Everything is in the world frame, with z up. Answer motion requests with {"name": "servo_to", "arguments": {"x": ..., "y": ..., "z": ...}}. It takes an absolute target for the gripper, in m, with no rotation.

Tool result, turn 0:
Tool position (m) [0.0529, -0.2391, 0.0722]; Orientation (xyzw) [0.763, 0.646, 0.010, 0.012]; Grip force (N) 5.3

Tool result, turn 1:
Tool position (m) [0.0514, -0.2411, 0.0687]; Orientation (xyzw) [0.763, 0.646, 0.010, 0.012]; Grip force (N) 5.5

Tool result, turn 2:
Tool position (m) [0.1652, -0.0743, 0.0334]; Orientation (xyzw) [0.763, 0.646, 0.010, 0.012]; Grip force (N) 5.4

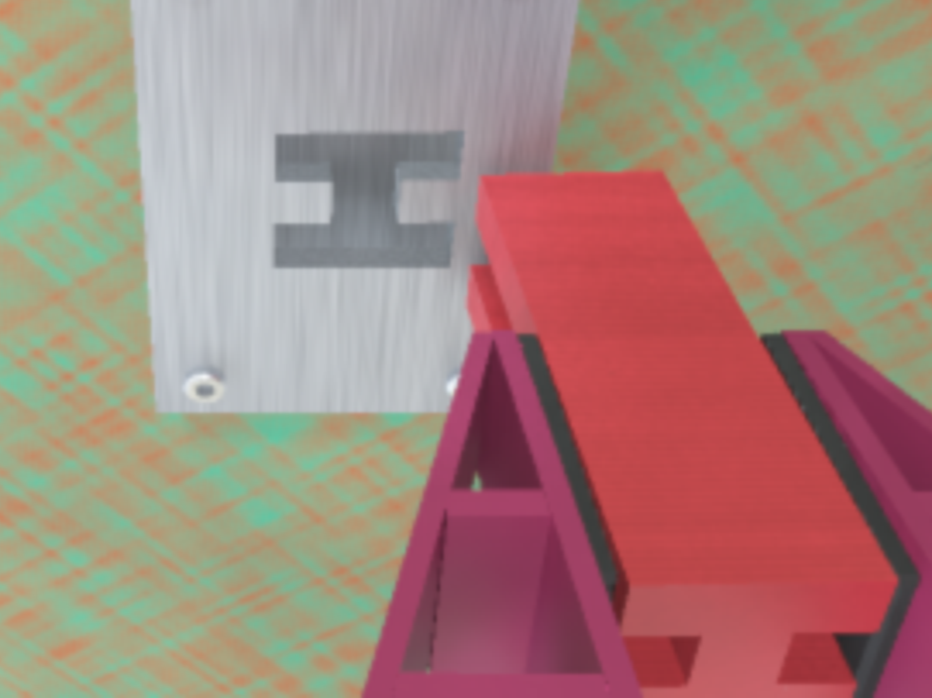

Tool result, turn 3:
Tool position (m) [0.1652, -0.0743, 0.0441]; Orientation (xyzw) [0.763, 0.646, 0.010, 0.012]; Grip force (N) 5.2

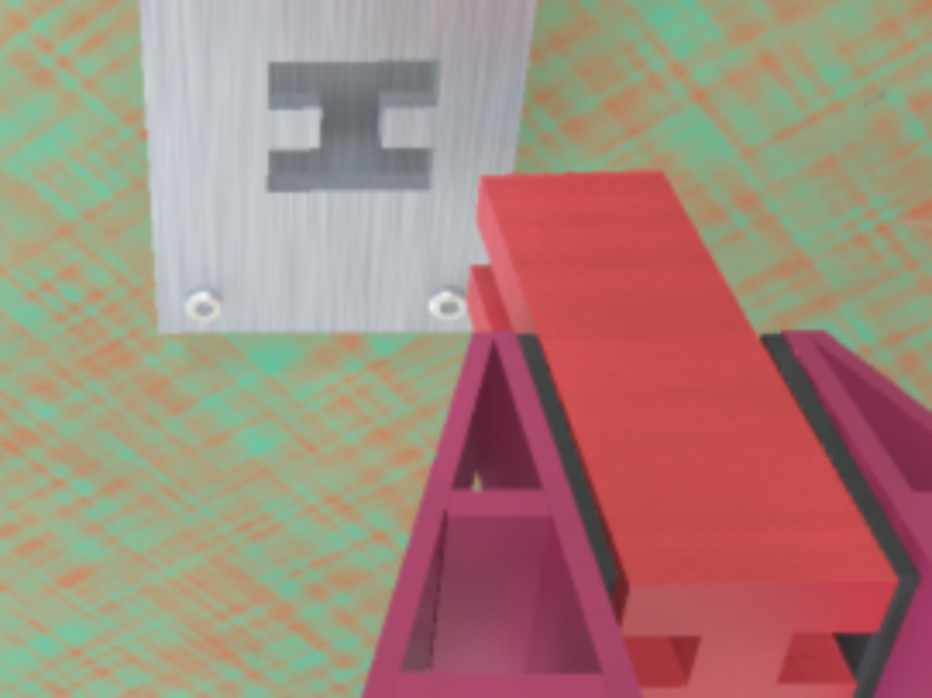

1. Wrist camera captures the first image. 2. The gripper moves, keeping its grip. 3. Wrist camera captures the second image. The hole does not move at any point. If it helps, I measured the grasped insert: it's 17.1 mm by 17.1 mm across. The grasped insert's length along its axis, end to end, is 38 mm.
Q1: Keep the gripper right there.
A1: {"name": "servo_to", "arguments": {"x": 0.1652, "y": -0.0743, "z": 0.0441}}
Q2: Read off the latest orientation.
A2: [0.763, 0.646, 0.010, 0.012]
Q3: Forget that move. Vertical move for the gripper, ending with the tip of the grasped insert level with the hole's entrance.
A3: {"name": "servo_to", "arguments": {"x": 0.1652, "y": -0.0743, "z": 0.0329}}
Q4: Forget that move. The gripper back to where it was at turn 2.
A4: {"name": "servo_to", "arguments": {"x": 0.1652, "y": -0.0743, "z": 0.0334}}
